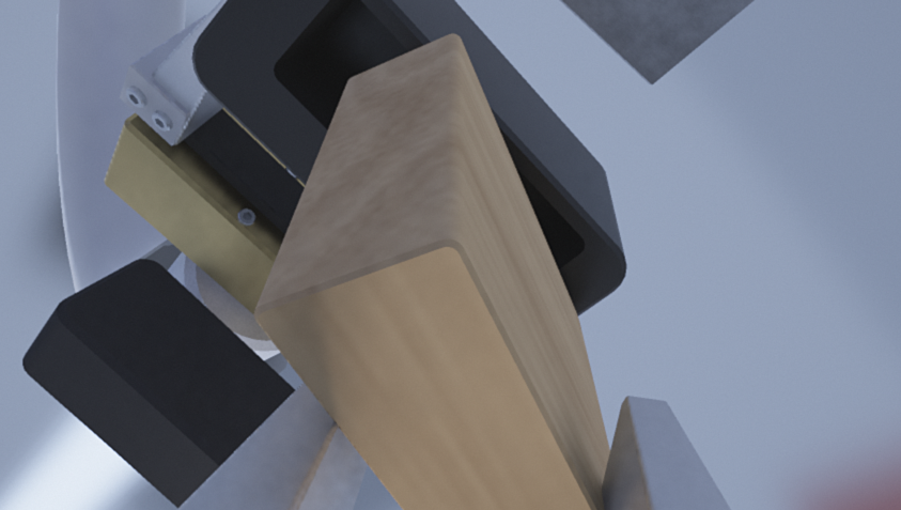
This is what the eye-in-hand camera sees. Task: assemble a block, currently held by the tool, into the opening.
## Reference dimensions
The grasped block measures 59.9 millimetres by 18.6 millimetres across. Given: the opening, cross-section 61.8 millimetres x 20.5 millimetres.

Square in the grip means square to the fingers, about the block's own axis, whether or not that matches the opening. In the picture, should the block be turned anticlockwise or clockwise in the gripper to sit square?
clockwise
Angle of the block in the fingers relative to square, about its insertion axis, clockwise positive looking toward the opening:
-27°
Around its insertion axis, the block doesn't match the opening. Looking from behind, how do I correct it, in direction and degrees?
Counter-clockwise by 21°
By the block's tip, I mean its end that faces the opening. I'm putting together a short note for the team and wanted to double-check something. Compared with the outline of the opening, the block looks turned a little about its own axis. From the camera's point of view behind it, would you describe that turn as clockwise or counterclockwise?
Clockwise
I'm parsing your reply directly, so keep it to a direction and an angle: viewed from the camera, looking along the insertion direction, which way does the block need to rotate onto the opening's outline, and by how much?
counterclockwise 21°
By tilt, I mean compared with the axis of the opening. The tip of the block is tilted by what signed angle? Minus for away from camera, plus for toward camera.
+5°
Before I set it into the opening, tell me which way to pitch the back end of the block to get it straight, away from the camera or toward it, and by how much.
Toward the camera by 5°
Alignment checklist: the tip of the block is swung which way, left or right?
left
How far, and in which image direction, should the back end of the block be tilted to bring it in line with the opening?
10° to the left
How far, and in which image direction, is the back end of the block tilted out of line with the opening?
10° to the right
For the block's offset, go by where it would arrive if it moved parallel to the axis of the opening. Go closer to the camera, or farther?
Closer.
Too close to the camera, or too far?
Too far.
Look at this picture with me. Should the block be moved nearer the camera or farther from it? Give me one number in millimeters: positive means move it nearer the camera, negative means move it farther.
+4 mm
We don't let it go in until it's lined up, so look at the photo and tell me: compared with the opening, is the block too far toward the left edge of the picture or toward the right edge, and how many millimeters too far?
Toward the right edge, 10 mm
